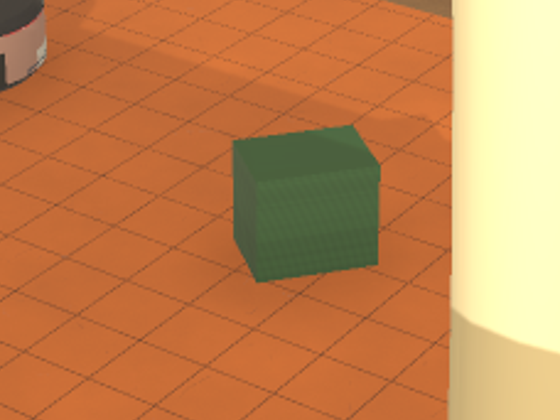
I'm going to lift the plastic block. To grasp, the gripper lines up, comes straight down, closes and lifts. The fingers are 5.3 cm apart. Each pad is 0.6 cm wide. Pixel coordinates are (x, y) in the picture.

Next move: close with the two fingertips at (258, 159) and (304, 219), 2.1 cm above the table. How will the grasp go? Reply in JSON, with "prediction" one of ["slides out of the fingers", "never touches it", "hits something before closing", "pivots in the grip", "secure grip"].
{"prediction": "hits something before closing"}
